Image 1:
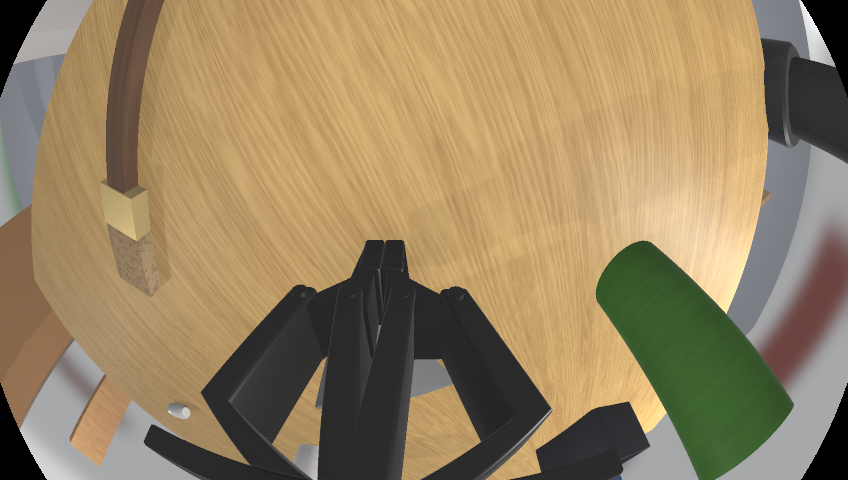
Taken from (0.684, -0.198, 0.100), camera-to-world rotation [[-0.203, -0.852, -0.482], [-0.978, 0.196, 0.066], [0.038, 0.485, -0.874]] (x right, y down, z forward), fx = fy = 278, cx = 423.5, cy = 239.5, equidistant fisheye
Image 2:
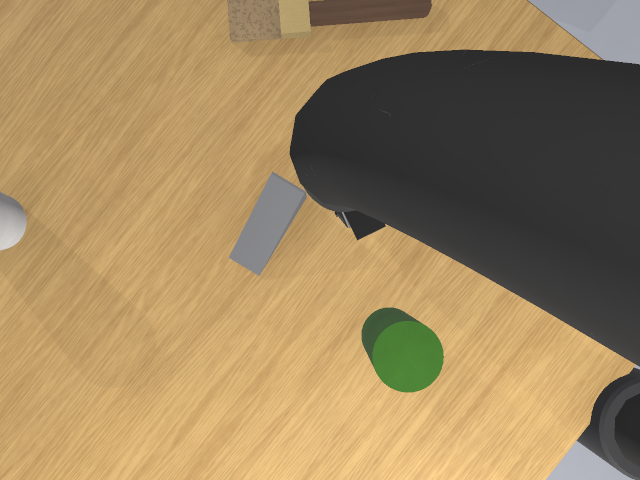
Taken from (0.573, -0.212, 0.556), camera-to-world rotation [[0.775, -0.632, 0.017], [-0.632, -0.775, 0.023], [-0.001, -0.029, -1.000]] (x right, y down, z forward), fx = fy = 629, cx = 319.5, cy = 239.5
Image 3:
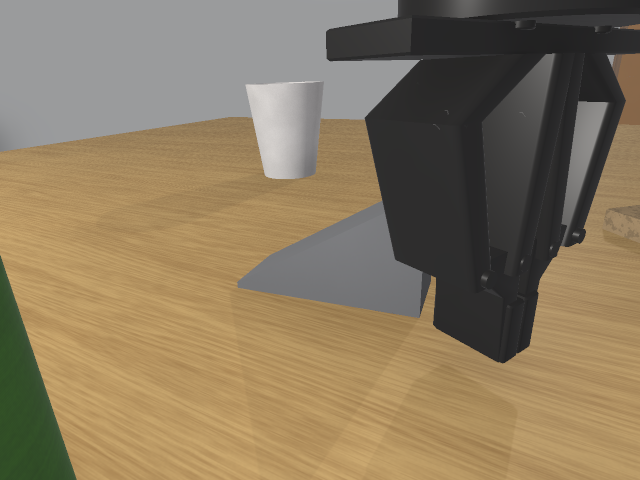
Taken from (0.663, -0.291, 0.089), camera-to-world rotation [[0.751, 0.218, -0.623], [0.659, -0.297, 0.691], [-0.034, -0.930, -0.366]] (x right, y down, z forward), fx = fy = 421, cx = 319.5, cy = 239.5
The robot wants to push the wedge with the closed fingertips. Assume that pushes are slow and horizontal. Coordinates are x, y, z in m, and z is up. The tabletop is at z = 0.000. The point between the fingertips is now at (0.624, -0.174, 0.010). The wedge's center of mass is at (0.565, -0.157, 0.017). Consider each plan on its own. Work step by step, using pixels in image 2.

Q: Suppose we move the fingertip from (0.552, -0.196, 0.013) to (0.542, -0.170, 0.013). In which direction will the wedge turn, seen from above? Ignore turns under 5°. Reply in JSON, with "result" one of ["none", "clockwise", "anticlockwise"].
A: Center of mass: (273, 214)
Path: (290, 259) to (262, 242)
Looking along the push, its line passes 0.026 m left of the center of mass.
Pushing on the left turns it clockwise.
Answer: {"result": "clockwise"}

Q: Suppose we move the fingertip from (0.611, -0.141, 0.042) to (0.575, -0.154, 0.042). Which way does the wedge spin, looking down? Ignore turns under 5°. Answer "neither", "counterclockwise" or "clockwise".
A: Center of mass: (273, 214)
Path: (301, 161) to (277, 201)
The line of the push goes through the center of mass.
That leaves almost no lever to turn it.
Answer: neither

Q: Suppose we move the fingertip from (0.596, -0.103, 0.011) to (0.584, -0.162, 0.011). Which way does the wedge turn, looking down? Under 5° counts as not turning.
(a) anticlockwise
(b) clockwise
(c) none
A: Center of mass: (273, 214)
Path: (262, 144) to (294, 205)
Looking along the push, its line passes 0.019 m left of the center of mass.
Pushing on the left turns it clockwise.
Answer: b

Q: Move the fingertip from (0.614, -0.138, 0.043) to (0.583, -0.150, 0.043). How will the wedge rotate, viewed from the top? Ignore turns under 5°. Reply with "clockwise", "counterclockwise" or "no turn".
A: Center of mass: (273, 214)
Path: (302, 156) to (281, 191)
Looking along the push, its line passes 0.001 m right of the center of mass.
That leaves almost no lever to turn it.
Answer: no turn
